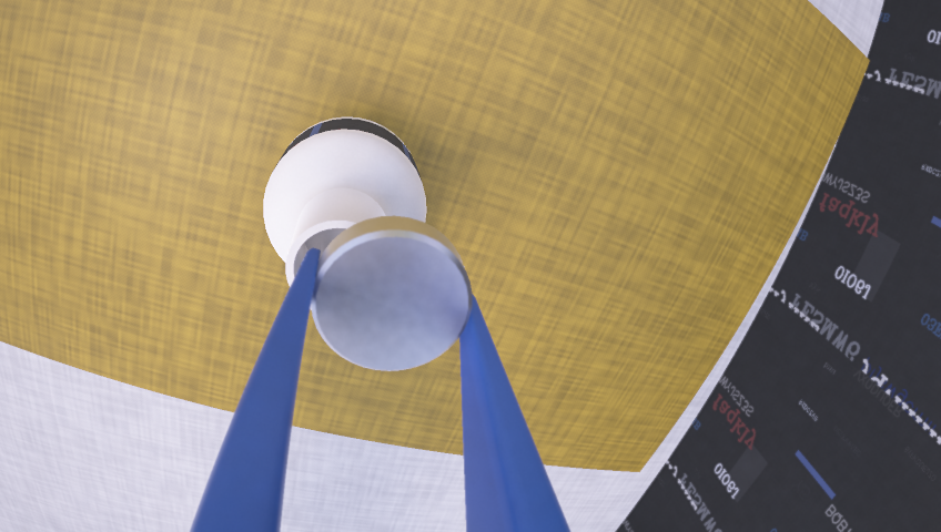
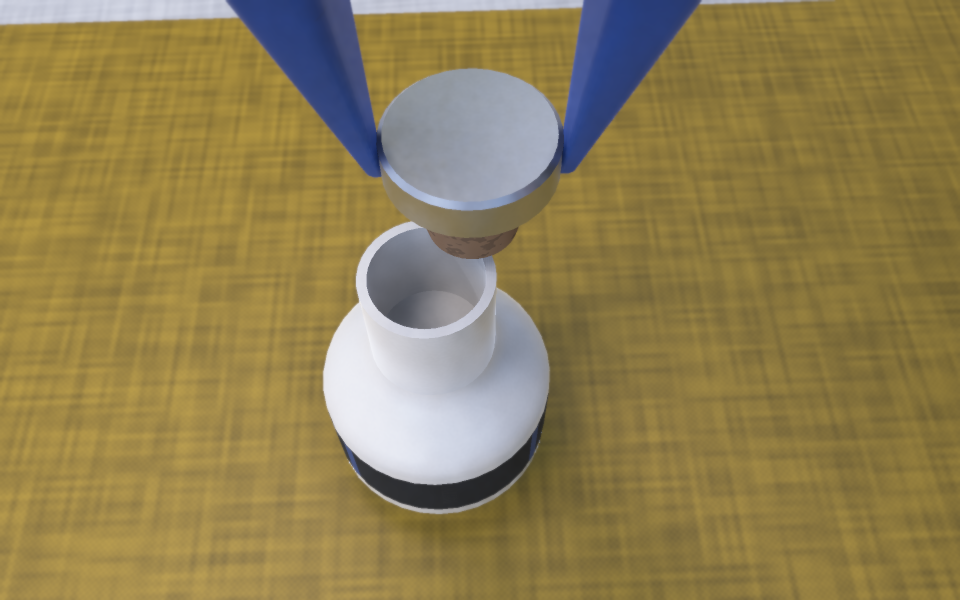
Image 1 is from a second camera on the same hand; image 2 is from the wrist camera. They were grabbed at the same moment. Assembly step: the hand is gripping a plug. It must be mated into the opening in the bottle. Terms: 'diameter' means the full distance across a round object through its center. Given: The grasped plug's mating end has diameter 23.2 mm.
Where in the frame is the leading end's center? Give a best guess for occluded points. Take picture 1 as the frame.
(386, 254)
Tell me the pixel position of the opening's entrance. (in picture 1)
(339, 271)
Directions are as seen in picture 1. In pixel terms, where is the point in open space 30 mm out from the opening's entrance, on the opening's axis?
(334, 338)
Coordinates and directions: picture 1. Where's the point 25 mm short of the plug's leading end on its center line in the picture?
(392, 306)
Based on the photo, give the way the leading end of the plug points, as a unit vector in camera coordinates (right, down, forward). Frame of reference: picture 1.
[-0.18, -0.44, 0.88]
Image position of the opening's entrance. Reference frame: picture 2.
(426, 276)
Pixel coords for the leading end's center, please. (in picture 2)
(472, 221)
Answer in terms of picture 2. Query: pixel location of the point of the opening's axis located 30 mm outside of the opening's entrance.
(415, 179)
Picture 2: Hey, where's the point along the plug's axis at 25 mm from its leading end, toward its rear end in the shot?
(469, 134)
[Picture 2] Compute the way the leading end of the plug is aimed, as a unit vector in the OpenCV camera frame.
[0.01, 0.52, 0.85]
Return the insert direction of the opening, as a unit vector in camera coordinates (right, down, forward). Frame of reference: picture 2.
[0.00, 0.51, 0.86]
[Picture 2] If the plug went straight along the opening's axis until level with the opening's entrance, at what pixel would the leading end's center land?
(472, 234)
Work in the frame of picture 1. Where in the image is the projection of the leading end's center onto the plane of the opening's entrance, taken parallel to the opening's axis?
(386, 247)
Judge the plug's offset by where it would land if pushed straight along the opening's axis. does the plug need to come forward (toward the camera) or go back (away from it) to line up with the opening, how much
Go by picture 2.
forward, 9.4 mm
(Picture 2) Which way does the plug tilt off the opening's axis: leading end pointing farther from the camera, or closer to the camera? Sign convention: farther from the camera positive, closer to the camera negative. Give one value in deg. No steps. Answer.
-0.7
